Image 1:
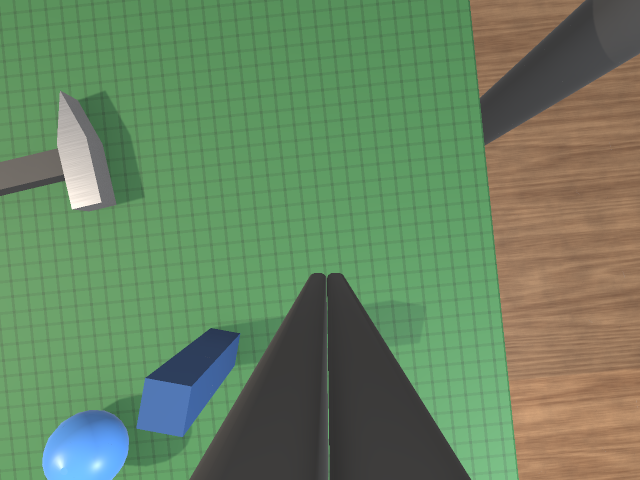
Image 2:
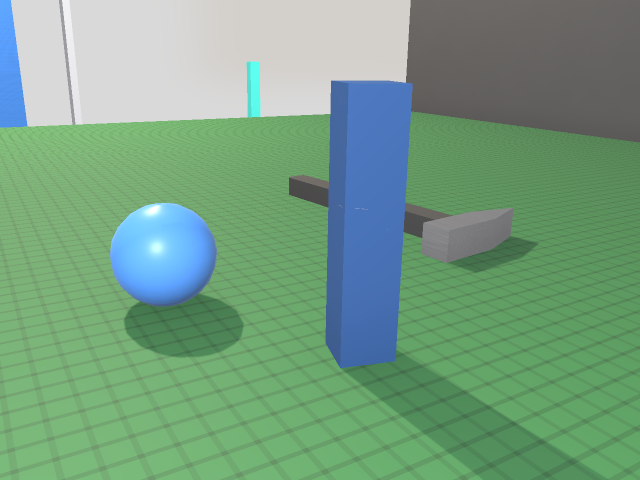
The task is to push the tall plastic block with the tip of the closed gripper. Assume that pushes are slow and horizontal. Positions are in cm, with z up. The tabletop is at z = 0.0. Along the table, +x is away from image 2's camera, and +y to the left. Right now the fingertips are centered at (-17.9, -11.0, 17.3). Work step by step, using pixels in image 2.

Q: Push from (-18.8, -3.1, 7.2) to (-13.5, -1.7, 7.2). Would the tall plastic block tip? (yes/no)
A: Center of mass: (364, 226)
Path: (420, 233) to (364, 195)
The push is 7.2 cm up, and the edge of the base is 1.2 cm past the center of mass.
Tipping takes table friction over about 0.2, and most tables have more.
Answer: yes
